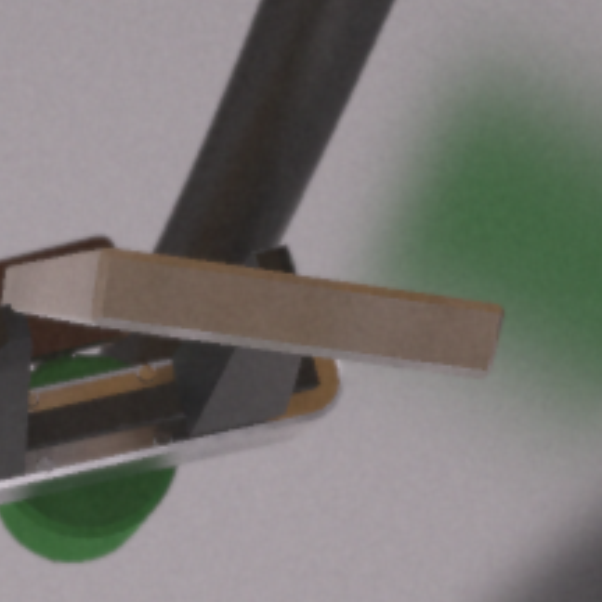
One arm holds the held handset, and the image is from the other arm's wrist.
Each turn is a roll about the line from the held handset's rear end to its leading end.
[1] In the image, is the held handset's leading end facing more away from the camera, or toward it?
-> Toward
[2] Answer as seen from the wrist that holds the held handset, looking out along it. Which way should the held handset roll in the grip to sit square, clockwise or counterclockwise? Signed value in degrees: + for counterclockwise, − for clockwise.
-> -19
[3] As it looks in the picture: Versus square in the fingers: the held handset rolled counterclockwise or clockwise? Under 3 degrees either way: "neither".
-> Clockwise
